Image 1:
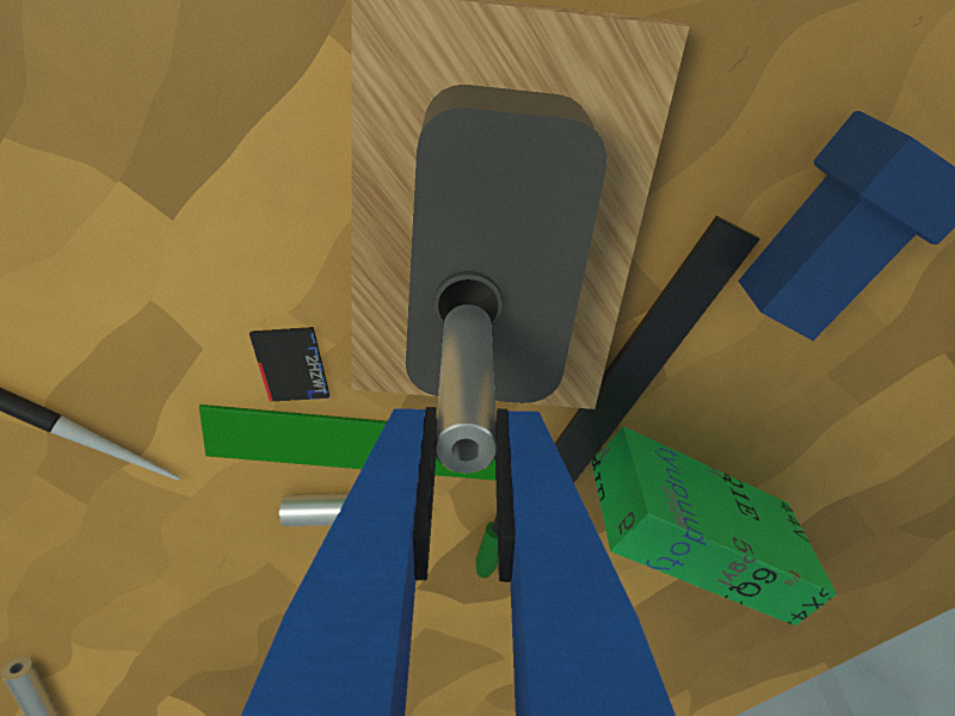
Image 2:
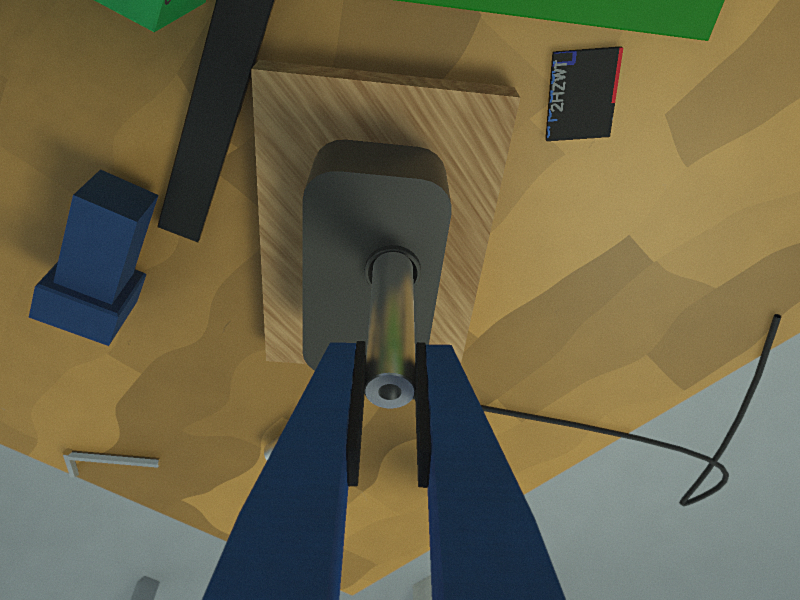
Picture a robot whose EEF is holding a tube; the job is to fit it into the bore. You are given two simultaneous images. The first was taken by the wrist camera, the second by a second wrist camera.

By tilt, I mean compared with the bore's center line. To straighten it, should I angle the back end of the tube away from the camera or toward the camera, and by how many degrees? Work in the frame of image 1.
Away from the camera, 2.1 degrees
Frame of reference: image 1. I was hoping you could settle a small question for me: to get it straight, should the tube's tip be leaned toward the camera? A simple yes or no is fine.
Yes
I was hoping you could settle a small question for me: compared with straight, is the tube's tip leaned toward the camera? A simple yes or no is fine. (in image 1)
No
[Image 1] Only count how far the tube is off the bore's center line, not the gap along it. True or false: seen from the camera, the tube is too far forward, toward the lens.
False
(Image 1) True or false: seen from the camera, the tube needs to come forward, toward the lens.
True
